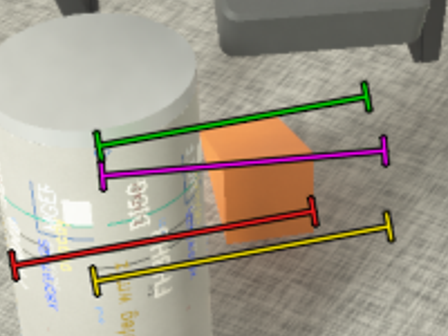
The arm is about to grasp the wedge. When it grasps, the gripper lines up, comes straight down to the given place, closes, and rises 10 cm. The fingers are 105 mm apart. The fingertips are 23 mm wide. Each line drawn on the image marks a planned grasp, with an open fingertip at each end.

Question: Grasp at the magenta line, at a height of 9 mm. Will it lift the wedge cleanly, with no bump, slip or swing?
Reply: Yes.
